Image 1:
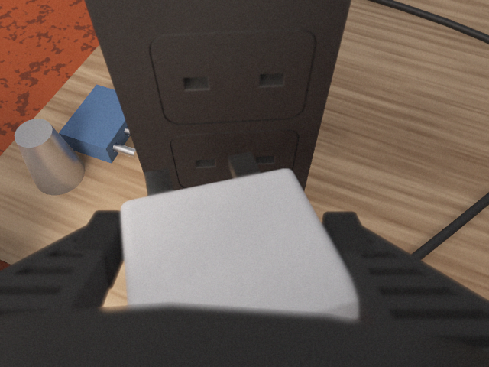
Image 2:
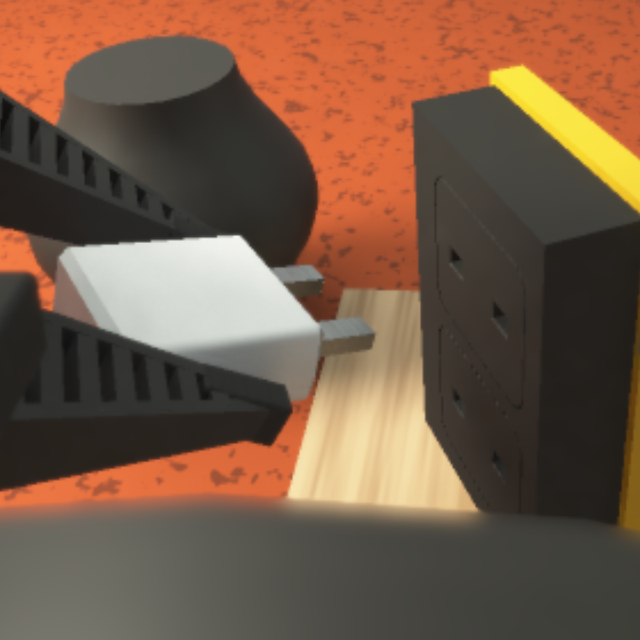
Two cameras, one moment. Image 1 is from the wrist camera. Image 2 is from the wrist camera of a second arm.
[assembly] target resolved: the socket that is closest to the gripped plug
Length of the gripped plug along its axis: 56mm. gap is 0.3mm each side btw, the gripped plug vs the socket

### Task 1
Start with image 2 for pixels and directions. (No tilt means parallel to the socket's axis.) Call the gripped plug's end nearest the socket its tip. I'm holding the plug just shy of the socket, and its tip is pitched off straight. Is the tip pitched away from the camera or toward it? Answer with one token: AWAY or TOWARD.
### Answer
AWAY

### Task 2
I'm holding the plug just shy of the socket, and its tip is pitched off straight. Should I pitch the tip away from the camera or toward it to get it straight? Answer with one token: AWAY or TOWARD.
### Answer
TOWARD

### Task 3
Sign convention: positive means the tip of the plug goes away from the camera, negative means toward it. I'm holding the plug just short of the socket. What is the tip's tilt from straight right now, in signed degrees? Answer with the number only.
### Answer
18.9

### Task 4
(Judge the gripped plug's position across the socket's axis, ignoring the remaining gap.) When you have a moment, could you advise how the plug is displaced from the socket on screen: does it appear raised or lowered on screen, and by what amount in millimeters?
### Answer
Raised, 3.9 mm

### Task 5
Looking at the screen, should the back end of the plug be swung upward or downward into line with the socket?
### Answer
downward

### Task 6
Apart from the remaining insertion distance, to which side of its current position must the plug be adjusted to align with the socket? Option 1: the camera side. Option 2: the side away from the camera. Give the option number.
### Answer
1
